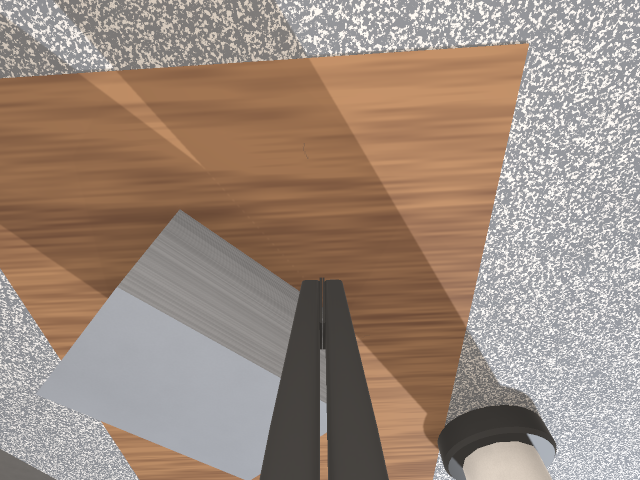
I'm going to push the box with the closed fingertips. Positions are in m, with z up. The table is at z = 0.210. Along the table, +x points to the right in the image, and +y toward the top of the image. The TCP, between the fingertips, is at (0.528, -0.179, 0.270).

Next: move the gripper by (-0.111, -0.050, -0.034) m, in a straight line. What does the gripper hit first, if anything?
The box

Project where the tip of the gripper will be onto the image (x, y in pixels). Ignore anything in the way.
(123, 322)

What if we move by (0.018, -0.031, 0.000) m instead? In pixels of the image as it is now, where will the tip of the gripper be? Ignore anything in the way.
(362, 344)

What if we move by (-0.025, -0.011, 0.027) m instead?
(249, 366)

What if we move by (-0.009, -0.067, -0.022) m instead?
(306, 359)

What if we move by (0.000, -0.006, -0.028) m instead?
(321, 262)

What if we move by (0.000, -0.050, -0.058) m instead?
(321, 293)

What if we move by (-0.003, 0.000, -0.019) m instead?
(315, 262)

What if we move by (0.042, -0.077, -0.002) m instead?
(403, 404)

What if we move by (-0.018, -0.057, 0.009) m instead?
(281, 399)
